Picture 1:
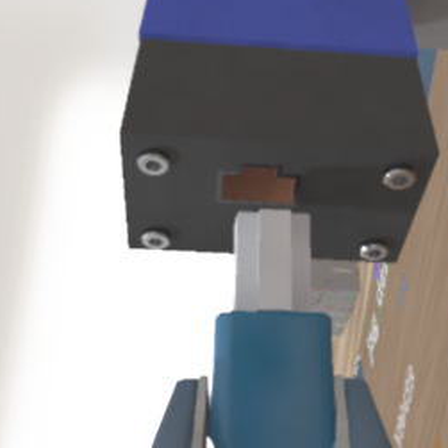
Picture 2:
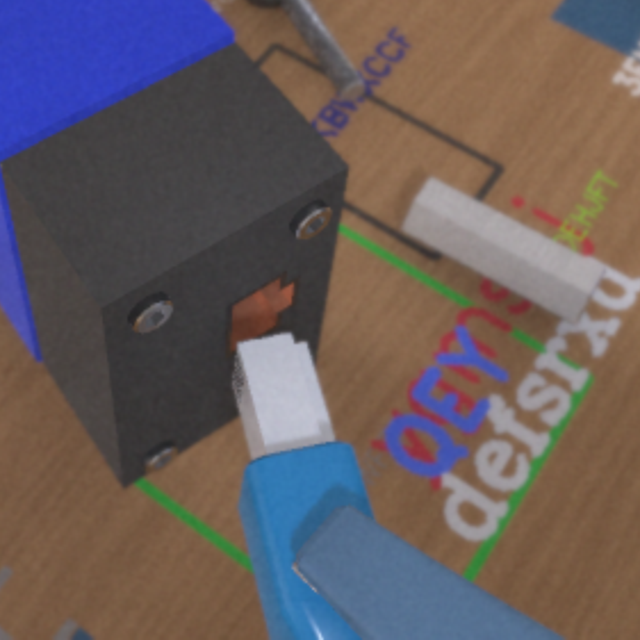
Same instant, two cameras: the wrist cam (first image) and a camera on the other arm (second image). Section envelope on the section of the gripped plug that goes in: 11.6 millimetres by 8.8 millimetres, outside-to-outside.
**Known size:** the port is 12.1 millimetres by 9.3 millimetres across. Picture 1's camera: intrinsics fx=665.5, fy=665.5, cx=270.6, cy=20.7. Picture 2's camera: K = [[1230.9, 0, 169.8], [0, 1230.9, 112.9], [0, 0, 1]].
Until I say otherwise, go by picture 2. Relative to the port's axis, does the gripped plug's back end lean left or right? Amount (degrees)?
Left, 20.6°

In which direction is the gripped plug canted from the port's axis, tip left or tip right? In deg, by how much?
Right, 20.6°

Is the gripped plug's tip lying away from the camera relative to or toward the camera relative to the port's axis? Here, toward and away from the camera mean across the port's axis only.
Away

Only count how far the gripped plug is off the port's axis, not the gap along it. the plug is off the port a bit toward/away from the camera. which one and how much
away, 1.8 mm

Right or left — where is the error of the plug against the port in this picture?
Left
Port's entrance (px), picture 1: [257, 189]
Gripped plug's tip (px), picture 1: [271, 216]
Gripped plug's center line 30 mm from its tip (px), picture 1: [270, 429]
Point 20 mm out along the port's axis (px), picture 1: [255, 303]
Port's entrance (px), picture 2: [255, 315]
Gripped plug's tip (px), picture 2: [260, 357]
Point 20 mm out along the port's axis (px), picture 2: [355, 444]
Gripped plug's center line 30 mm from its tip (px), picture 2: [328, 605]
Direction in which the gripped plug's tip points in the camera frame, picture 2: [-0.21, -0.79, 0.58]
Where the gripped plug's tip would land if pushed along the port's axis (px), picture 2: [241, 333]
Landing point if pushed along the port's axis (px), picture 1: [271, 196]
